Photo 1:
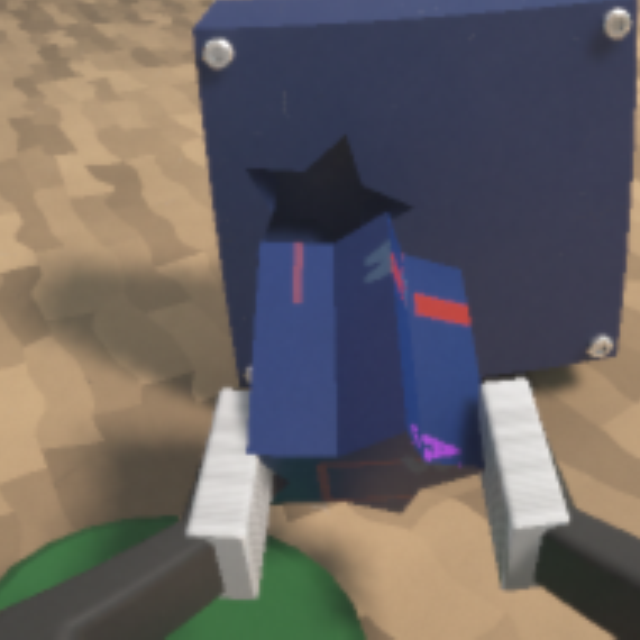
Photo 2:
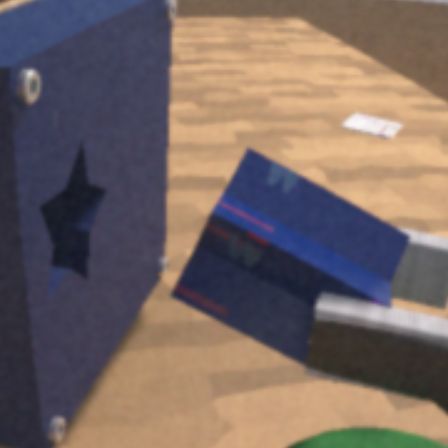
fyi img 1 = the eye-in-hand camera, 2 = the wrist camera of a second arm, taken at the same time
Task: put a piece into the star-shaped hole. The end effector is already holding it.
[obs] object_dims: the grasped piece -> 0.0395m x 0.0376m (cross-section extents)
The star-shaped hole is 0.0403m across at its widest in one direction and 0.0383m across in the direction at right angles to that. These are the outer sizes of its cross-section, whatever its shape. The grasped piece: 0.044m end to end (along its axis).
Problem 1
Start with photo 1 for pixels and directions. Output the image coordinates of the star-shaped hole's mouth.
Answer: x=323, y=212

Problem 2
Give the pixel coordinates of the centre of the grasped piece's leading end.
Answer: x=353, y=276

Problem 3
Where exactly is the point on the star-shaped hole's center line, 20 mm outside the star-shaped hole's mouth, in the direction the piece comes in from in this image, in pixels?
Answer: x=319, y=256

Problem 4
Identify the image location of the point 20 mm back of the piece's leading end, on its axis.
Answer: x=357, y=362

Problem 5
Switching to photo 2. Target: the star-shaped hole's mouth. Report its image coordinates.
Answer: x=74, y=223

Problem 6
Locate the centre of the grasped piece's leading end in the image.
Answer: x=207, y=223

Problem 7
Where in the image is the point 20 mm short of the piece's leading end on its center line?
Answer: x=282, y=262

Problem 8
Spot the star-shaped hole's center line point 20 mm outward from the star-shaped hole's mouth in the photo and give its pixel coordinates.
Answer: x=151, y=236

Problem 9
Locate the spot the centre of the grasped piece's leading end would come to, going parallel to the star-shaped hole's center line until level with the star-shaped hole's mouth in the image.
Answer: x=85, y=204

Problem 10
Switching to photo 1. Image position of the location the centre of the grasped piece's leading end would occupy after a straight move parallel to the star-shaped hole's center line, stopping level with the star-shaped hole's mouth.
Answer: x=354, y=204

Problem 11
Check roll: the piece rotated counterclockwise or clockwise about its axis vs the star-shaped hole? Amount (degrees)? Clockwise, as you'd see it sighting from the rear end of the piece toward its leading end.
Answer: 1° clockwise

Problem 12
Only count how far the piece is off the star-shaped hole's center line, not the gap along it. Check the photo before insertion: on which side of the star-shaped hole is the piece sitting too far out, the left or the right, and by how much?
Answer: The right, 7.1 mm

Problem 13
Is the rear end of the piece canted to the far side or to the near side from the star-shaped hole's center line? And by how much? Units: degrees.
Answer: 20° to the far side

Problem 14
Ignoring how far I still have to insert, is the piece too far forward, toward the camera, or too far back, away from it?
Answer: It's too far forward.

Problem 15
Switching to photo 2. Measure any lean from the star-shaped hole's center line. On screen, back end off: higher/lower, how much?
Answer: Lower, 17°

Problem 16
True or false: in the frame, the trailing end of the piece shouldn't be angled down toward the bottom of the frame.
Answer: True

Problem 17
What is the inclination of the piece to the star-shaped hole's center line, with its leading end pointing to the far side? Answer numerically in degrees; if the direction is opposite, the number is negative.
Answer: -11

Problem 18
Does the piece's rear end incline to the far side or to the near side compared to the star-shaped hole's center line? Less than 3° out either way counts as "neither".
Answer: Far side
